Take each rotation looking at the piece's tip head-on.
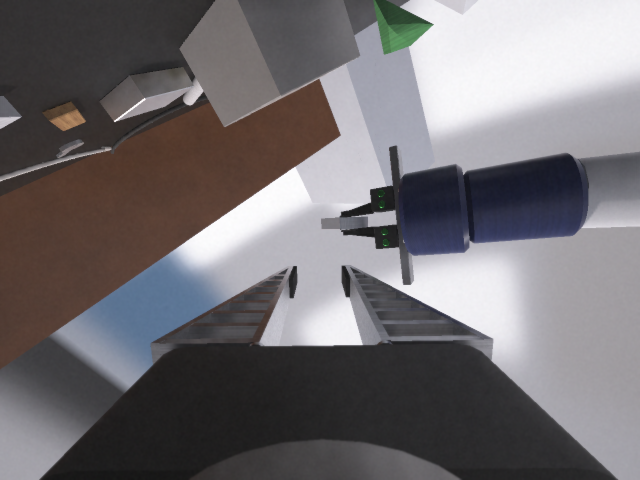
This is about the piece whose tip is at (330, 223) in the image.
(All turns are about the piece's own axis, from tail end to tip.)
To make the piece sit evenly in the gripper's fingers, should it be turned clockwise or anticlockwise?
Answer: Anticlockwise
